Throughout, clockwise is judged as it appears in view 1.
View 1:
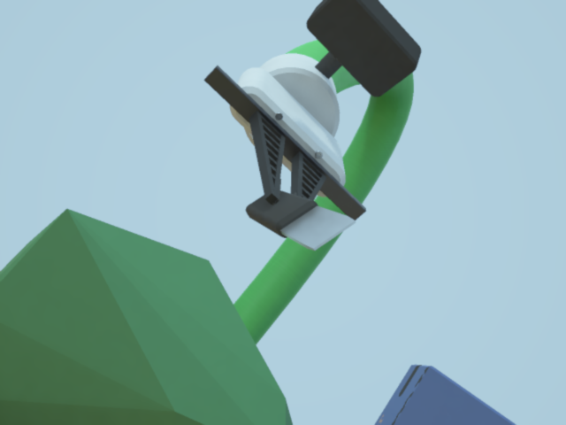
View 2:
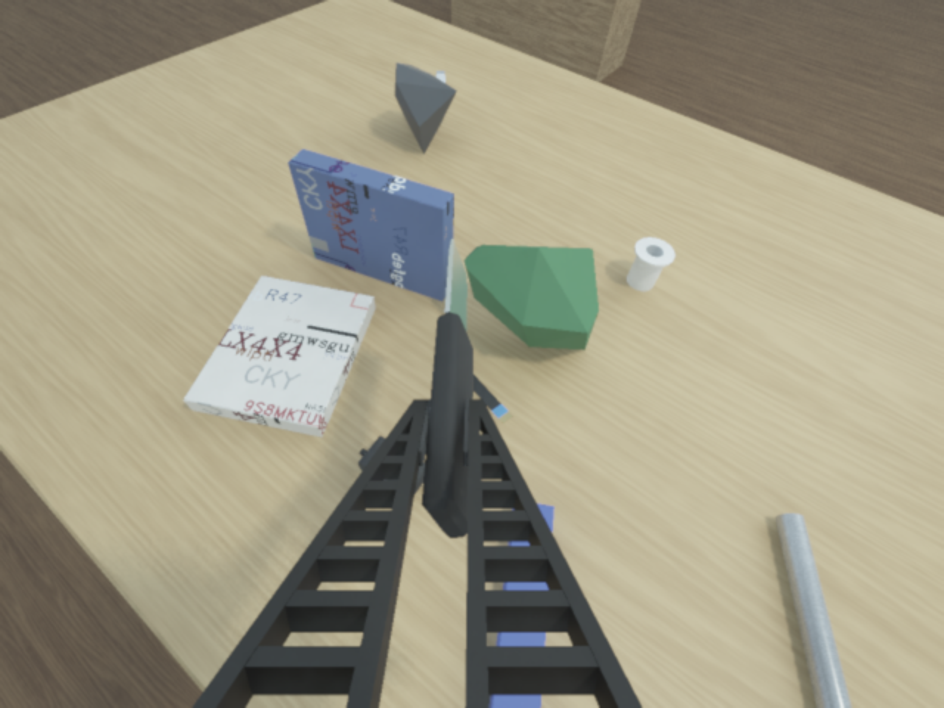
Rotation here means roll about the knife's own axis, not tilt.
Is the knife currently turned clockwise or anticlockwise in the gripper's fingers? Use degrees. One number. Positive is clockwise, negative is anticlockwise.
16
